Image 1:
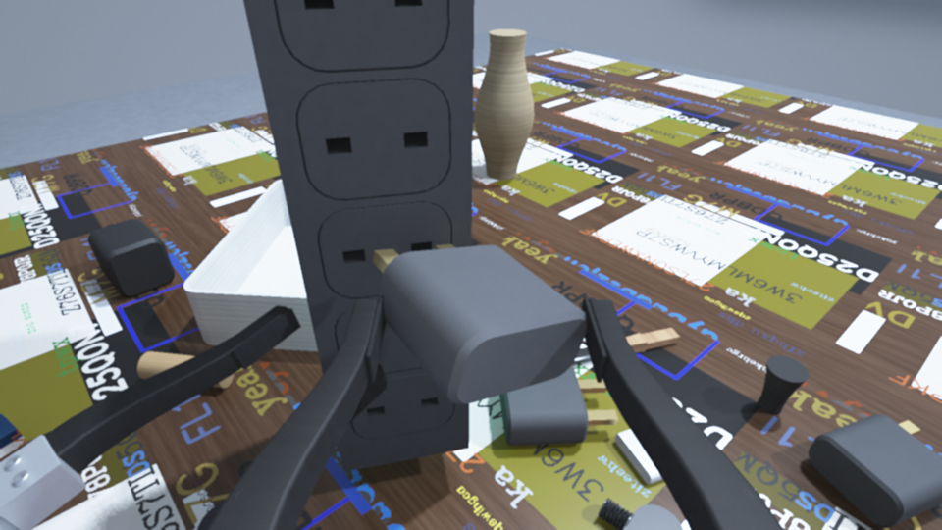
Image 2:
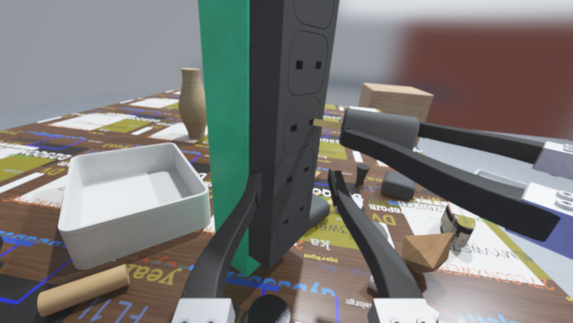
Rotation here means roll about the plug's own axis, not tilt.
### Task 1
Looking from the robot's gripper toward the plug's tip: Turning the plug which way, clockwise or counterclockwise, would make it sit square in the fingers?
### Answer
counterclockwise
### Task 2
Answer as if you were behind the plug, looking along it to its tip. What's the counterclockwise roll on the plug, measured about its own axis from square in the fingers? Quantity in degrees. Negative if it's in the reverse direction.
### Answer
-15
